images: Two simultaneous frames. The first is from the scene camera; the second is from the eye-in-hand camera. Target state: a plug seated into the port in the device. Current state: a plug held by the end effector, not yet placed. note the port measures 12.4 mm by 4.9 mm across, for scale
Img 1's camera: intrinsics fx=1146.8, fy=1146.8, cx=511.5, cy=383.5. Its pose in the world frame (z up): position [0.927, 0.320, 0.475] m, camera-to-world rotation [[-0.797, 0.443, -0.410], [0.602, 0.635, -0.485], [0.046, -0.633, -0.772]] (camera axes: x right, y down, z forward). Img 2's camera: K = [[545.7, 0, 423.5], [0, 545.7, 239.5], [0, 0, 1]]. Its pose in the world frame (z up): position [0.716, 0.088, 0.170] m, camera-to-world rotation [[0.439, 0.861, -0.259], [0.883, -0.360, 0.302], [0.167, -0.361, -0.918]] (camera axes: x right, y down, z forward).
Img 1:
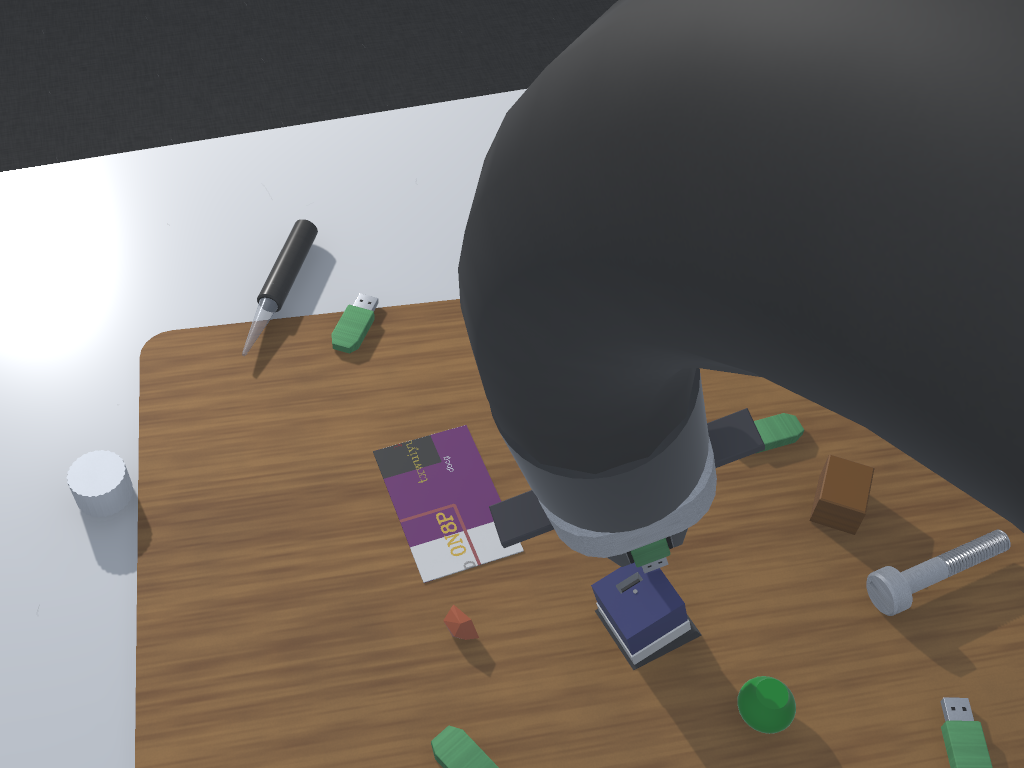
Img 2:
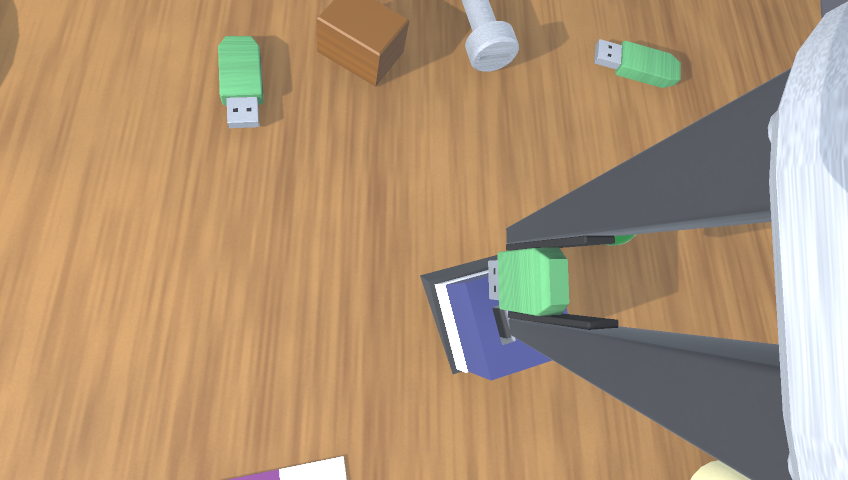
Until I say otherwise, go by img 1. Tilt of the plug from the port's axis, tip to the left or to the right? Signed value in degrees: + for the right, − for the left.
3
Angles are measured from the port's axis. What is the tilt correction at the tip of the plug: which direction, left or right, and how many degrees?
Left, 3°
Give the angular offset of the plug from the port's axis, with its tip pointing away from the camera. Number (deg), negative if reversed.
-1
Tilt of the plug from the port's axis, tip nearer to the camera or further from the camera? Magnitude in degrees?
1° nearer
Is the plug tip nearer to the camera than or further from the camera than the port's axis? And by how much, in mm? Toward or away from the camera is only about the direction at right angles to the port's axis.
4.7 mm further
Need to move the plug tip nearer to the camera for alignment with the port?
Yes
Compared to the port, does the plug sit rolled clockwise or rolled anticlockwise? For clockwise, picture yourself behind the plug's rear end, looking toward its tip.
Clockwise
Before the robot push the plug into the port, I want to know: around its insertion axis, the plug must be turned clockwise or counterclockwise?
Counterclockwise
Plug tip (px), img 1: (654,565)
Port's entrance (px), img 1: (629,582)
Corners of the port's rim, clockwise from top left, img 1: (615,585), (637,571), (643,579), (620,593)
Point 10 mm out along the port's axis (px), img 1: (626,574)
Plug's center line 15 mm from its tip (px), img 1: (650,552)
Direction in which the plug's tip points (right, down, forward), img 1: [0.24, 0.52, 0.82]
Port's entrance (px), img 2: (503,324)
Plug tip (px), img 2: (495,279)
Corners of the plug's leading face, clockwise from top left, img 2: (487,260), (501,260), (502,298), (488,299)
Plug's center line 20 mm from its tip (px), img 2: (520,280)
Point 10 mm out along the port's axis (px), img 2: (516,325)
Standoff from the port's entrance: 2.2 mm
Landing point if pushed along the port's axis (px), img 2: (492,279)
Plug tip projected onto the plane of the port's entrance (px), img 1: (655,566)
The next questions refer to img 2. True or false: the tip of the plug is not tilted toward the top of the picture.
False
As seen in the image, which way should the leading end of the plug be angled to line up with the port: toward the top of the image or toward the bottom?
bottom
